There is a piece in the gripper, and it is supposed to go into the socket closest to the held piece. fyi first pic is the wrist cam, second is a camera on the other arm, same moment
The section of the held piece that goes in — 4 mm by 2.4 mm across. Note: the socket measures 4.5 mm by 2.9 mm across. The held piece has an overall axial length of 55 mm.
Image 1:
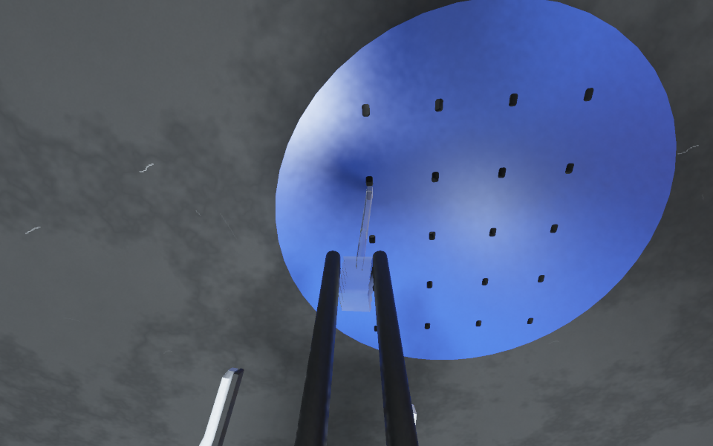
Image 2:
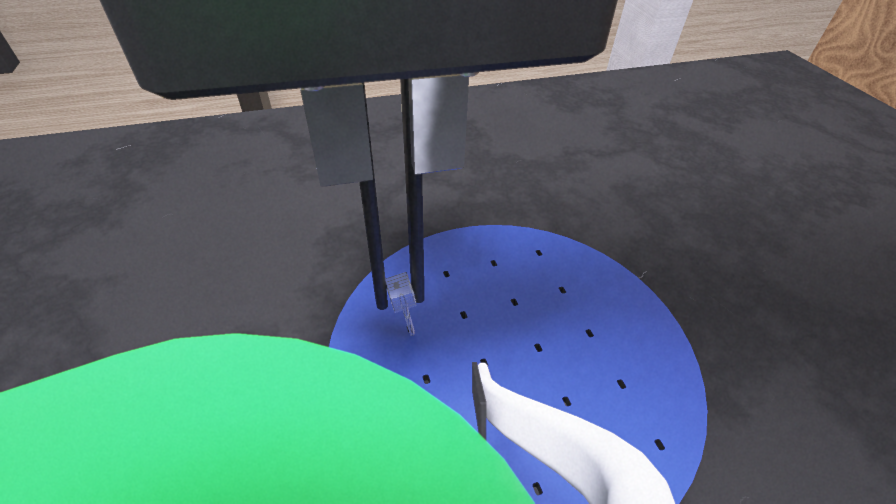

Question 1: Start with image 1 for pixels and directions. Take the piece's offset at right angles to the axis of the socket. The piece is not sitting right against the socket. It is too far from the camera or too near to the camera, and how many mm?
Too far from the camera, by 3 mm.
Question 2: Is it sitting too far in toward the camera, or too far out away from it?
Too far out away from it
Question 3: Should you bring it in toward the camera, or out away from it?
In toward the camera
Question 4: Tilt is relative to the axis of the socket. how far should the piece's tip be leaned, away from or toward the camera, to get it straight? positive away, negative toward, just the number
+14°
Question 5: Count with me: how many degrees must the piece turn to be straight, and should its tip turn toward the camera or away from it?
14 degrees, away from the camera.
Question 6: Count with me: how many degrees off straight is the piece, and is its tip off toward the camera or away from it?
14 degrees, toward the camera.
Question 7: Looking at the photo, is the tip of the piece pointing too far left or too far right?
It's pointing too far right.
